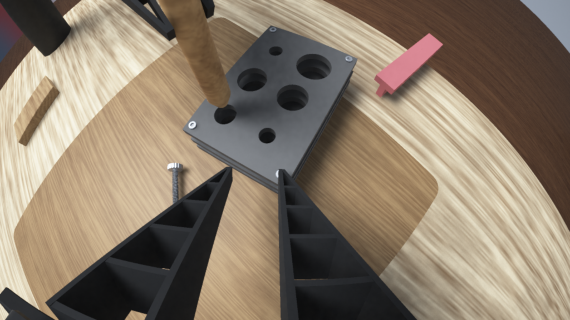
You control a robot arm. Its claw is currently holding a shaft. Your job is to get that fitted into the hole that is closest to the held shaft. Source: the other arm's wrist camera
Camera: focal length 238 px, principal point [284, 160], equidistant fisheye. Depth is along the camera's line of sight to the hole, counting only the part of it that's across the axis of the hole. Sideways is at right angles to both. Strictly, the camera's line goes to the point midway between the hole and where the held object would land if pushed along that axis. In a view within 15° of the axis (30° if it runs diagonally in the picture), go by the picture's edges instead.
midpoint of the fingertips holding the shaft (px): [191, 23]
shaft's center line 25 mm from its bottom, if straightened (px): [211, 77]

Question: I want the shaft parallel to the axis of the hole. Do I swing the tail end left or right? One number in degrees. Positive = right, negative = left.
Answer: 0

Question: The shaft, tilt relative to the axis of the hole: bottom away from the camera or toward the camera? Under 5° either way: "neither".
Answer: neither
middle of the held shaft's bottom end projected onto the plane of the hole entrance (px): [225, 110]
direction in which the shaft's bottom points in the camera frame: [0.01, 0.32, 0.95]
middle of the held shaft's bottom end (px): [222, 102]
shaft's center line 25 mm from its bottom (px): [211, 77]
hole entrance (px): [225, 114]
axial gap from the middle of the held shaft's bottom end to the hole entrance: 10 mm

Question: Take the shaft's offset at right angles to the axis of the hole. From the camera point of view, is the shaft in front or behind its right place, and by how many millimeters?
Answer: Behind, 2 mm

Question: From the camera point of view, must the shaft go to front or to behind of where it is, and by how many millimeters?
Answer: To front, 2 mm
